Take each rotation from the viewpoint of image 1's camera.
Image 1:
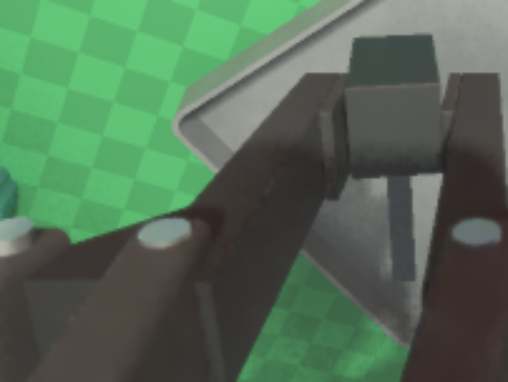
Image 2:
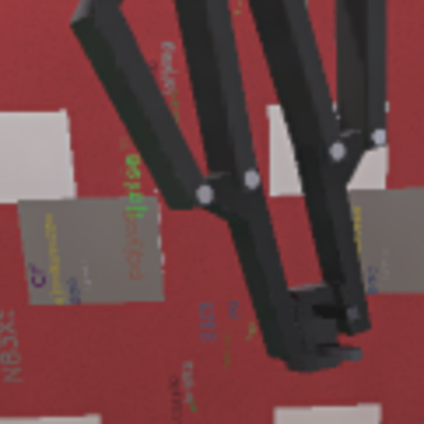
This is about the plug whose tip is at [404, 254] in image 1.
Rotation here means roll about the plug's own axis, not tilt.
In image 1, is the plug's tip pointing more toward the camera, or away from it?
Away
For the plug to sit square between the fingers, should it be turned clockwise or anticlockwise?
Clockwise
